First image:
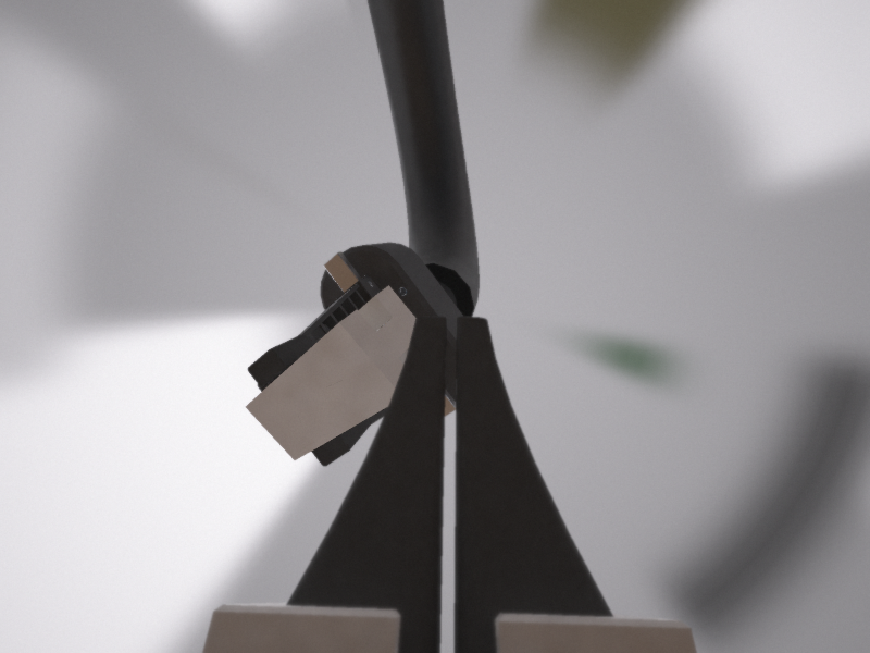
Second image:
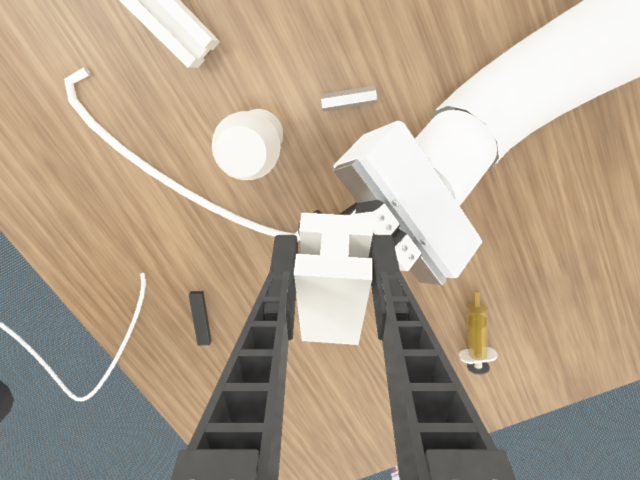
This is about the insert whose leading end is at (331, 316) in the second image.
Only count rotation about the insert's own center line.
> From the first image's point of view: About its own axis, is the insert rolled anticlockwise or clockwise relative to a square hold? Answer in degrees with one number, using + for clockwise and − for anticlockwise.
-4.2
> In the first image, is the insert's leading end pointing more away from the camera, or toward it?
Toward
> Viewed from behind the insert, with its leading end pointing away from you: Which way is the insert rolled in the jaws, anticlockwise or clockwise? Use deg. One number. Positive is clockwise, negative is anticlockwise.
4.2
